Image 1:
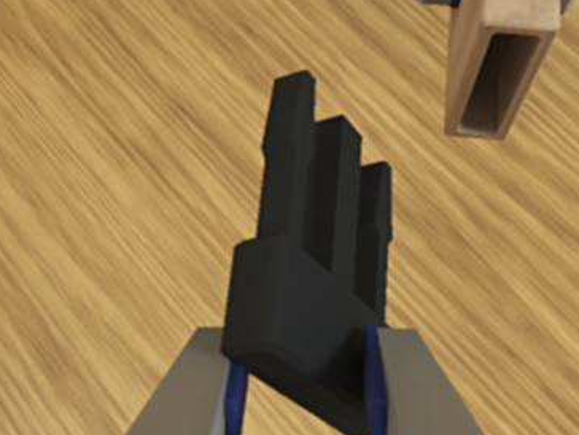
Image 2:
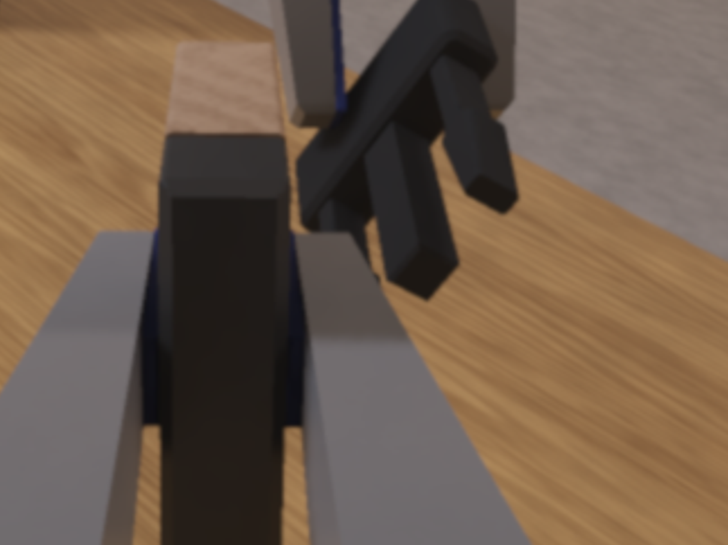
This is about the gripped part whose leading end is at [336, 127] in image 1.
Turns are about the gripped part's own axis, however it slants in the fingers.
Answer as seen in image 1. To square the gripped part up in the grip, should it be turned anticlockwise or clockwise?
clockwise
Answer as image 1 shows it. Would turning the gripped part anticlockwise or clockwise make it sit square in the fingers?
clockwise
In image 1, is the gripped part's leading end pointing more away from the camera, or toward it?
away
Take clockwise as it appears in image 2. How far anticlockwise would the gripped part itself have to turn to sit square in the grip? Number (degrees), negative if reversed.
30
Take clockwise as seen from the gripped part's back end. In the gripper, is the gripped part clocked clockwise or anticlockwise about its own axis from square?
anticlockwise
